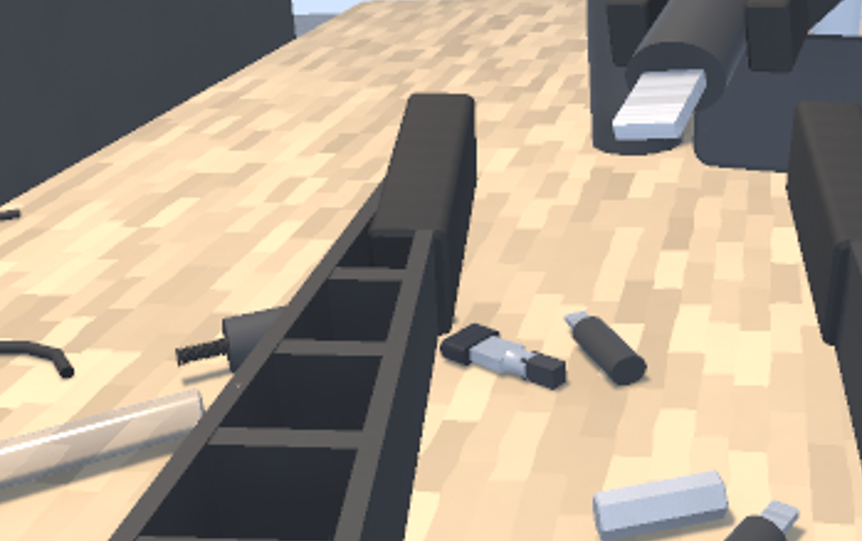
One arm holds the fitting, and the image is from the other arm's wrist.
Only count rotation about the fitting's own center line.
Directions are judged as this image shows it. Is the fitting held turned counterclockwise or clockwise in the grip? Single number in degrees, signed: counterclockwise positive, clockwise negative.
6
